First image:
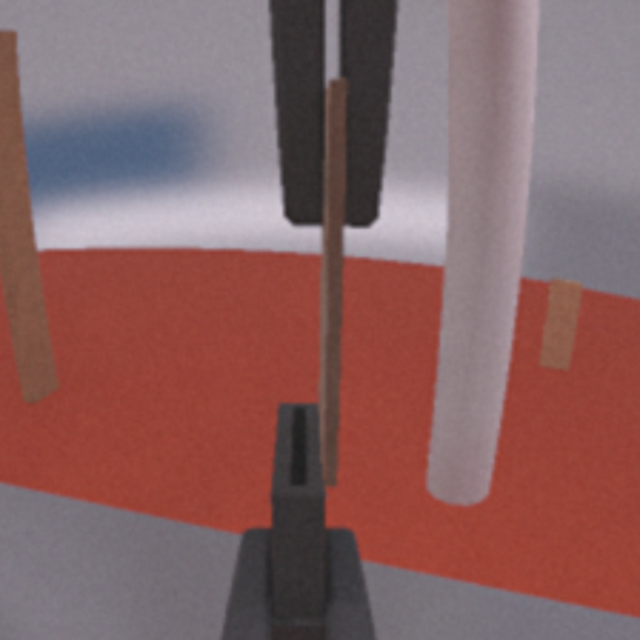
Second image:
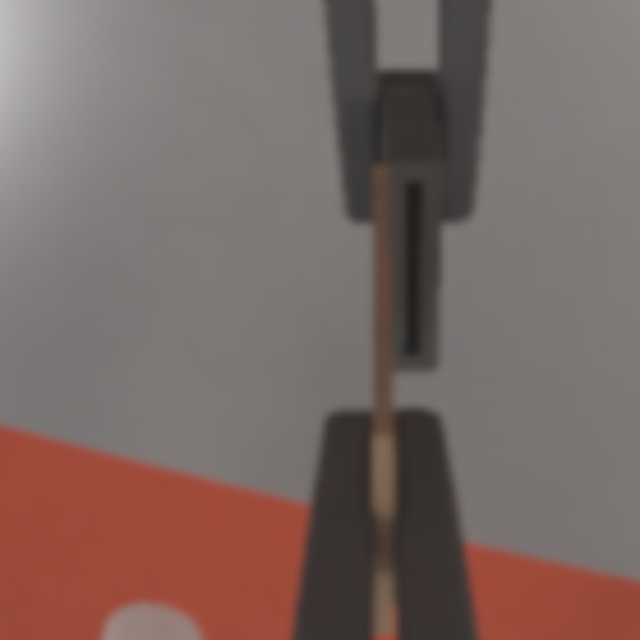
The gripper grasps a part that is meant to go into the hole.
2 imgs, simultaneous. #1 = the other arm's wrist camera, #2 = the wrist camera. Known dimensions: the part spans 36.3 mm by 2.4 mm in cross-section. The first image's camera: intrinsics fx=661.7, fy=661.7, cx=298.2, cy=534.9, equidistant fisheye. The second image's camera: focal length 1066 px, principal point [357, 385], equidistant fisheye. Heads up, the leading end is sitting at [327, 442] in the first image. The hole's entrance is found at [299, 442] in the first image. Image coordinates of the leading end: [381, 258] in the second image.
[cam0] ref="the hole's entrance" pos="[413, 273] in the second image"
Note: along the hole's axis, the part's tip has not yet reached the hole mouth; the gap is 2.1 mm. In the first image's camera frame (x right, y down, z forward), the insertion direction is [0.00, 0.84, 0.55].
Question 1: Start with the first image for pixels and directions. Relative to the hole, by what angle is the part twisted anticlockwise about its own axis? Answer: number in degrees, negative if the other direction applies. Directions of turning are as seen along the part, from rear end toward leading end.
0
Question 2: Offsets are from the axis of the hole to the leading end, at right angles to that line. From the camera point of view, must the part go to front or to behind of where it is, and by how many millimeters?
To behind, 4.5 mm
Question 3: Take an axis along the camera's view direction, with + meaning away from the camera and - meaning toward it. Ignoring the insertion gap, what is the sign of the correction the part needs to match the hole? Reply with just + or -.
+
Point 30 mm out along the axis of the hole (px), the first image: [299, 296]
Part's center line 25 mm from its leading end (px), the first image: [329, 317]
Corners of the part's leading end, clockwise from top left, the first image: [318, 407], [329, 407], [337, 487], [323, 487]
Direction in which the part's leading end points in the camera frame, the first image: [0.00, 0.84, 0.55]
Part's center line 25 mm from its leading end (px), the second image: [382, 345]
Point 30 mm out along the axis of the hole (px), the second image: [418, 380]
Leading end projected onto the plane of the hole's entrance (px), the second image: [381, 252]
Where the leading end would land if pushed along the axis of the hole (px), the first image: [326, 451]
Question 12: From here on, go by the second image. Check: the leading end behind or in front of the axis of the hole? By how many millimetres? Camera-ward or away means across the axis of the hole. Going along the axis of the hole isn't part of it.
4.7 mm in front
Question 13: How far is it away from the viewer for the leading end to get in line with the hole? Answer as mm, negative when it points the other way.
4.7
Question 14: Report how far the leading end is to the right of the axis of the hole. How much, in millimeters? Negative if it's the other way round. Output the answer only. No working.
-5.3
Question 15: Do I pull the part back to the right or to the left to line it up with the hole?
right
